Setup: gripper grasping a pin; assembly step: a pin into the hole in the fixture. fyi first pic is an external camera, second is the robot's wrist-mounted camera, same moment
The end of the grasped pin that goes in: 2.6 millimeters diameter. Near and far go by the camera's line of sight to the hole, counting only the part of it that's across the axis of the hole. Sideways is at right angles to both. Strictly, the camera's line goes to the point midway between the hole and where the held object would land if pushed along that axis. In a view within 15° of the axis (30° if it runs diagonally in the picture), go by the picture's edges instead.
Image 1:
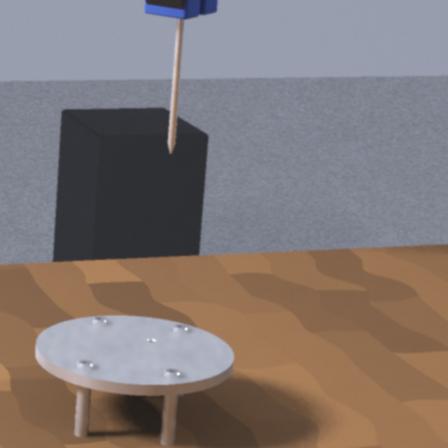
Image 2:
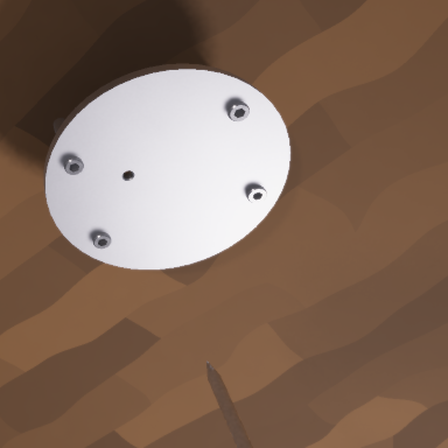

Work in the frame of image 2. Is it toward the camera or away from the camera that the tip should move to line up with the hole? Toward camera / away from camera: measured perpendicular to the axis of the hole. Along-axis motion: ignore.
away

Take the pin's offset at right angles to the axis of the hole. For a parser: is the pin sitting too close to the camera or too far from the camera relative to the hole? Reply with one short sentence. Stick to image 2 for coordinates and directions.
It is too close to the camera.

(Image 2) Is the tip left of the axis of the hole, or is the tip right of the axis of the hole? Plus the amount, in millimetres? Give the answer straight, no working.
left, 1 mm

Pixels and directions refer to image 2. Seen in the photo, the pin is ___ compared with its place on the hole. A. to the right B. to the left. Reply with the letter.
B
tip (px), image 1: (170, 153)
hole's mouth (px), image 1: (151, 340)
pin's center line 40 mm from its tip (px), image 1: (178, 45)
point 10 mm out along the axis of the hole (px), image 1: (153, 315)
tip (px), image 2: (207, 361)
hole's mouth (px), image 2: (128, 175)
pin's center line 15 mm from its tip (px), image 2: (236, 427)
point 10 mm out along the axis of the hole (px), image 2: (136, 194)
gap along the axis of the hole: 72 mm
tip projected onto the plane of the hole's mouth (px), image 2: (123, 171)
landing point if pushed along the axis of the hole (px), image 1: (156, 340)
